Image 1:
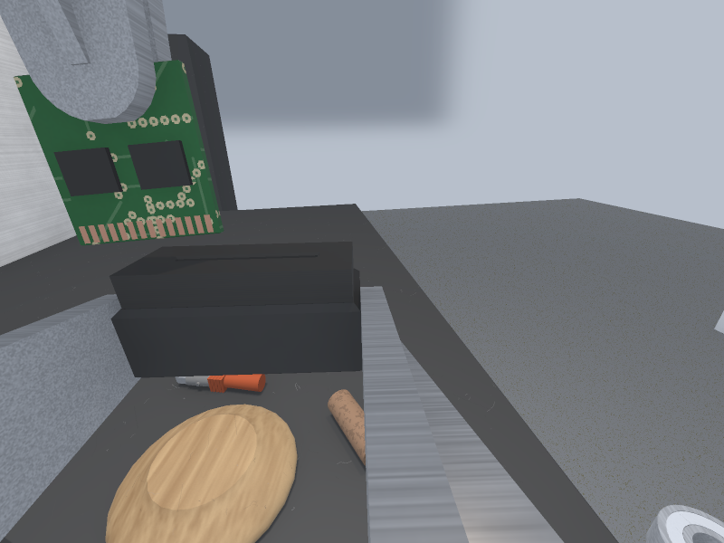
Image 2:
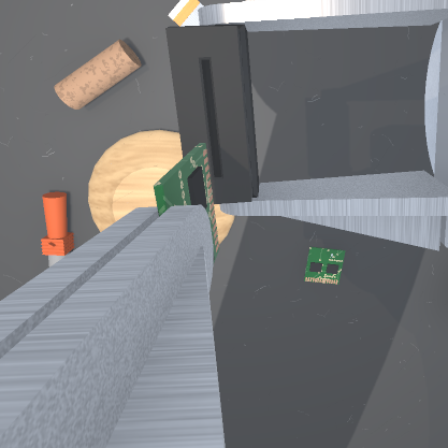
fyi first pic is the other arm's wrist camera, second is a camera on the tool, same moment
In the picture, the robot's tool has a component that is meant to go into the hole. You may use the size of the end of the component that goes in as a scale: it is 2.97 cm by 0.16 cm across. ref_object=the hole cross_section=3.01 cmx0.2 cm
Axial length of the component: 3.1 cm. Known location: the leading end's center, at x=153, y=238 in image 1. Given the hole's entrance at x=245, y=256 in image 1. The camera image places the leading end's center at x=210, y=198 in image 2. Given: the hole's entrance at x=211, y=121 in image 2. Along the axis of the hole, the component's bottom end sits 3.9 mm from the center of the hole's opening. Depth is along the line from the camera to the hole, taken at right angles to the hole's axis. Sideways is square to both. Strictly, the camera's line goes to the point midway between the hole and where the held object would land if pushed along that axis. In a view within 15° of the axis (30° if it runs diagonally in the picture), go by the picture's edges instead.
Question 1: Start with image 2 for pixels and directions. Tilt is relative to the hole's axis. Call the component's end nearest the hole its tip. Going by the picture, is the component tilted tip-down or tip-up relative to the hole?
tip-up
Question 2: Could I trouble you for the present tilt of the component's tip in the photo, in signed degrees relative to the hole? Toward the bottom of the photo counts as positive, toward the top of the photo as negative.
-4°
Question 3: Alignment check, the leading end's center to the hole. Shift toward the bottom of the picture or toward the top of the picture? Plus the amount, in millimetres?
Up, 19.6 mm
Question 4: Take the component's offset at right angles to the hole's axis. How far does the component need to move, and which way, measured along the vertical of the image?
19.6 mm toward the top
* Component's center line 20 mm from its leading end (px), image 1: x=120, y=136
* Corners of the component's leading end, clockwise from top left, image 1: x=80, y=246, x=87, y=244, x=224, y=231, x=220, y=233
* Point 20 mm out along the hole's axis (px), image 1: x=226, y=155
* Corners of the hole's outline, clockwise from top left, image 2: x=200, y=59, x=208, y=59, x=221, y=177, x=214, y=177
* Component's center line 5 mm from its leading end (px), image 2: x=205, y=206
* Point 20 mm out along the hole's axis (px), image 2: x=197, y=131
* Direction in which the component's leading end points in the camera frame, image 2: [-0.01, -0.33, 0.94]
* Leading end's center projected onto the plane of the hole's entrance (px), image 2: x=212, y=194
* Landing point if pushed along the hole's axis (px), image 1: x=158, y=256
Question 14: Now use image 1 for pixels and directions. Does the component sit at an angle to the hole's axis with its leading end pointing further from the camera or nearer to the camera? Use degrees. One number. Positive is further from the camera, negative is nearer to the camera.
-6
